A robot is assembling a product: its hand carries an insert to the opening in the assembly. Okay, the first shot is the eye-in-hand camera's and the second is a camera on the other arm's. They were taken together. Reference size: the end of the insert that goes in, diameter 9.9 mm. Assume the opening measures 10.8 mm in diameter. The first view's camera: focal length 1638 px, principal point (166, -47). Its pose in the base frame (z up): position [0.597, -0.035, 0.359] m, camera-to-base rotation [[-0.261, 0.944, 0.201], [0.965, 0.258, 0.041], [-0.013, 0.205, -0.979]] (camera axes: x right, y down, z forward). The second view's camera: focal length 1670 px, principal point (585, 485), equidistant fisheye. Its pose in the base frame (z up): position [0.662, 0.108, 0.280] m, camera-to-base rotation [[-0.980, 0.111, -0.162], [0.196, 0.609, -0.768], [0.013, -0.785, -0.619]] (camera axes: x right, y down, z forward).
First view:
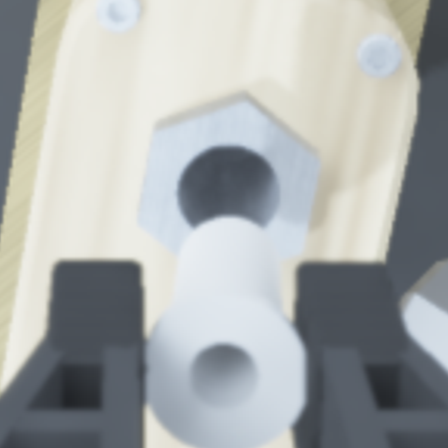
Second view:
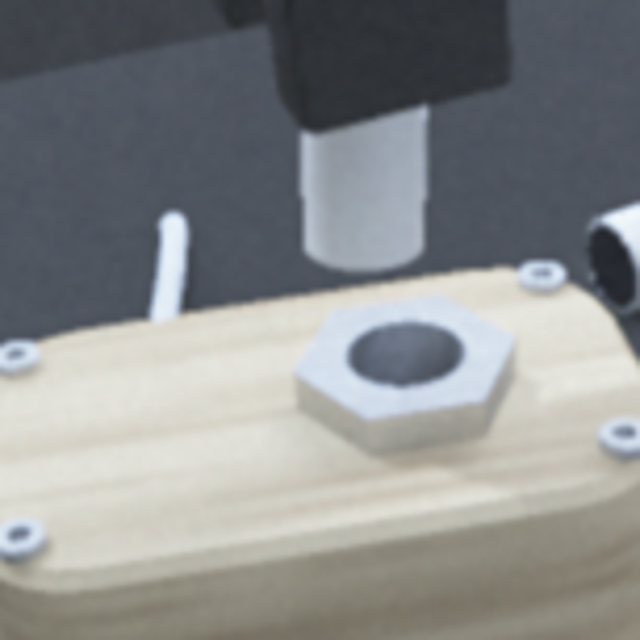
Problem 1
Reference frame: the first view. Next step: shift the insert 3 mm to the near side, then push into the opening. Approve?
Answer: No. Swing the insert's rear end 2° right and 5° to the far side, pivoting on its tip. Then make that move, and guide it straight in.
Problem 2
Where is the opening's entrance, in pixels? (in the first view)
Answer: (228, 193)
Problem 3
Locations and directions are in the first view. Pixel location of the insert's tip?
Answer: (229, 267)
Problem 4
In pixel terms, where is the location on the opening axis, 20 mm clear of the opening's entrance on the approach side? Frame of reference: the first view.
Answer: (233, 269)
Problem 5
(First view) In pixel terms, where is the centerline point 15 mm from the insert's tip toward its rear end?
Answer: (226, 321)
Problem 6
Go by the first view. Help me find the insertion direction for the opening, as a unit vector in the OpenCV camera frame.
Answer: [0.01, -0.20, 0.98]
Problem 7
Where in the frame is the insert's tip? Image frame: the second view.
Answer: (363, 243)
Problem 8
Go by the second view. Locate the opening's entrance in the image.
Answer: (405, 353)
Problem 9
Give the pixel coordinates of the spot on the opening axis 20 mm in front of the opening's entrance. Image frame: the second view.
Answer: (394, 151)
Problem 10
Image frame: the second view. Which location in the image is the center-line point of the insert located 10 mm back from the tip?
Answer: (364, 134)
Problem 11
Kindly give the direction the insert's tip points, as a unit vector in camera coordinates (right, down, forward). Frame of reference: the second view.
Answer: [-0.07, 0.83, 0.56]
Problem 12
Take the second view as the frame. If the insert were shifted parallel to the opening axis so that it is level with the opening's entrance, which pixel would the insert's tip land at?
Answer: (371, 361)
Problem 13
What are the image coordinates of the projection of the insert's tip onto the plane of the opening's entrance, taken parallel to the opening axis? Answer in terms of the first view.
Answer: (226, 222)
